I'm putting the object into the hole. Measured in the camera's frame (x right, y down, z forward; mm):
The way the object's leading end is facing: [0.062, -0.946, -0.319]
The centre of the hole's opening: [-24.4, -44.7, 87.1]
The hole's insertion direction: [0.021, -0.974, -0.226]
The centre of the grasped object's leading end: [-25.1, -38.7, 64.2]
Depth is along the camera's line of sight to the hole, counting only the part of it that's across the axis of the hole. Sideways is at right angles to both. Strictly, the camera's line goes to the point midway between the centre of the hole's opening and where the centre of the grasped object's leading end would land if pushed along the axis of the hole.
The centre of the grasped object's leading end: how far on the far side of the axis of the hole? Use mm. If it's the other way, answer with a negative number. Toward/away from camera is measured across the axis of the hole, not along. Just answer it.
-22.4

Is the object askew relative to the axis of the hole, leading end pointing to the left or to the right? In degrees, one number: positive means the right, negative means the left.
1

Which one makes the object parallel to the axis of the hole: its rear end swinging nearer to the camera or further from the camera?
nearer

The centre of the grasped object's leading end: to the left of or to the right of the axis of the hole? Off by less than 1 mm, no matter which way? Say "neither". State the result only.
left
